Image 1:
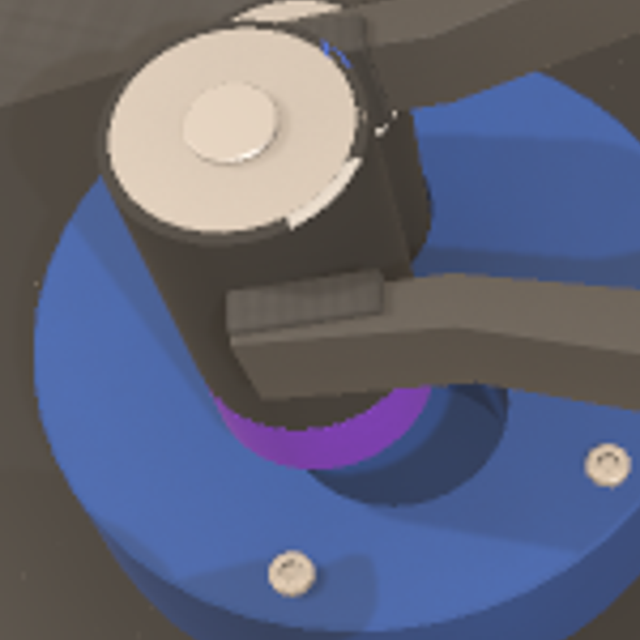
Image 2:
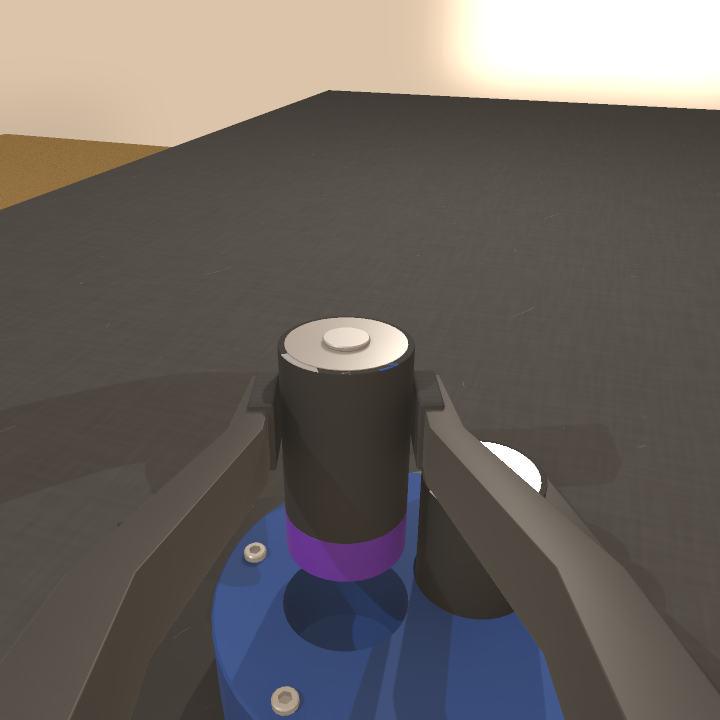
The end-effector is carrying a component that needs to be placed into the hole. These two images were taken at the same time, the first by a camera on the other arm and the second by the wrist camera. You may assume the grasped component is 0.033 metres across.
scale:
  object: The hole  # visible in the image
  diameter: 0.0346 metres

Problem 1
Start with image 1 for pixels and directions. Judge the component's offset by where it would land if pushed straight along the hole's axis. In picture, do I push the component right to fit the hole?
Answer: Yes
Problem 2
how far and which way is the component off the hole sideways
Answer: 9.3 mm left
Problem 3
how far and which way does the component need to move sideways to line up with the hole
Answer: 9.3 mm right
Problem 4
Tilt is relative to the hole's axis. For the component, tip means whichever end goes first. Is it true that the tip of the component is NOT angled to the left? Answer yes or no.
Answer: yes
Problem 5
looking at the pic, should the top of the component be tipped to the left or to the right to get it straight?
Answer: right
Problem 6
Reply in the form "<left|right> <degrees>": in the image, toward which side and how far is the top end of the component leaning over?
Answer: left 2.0
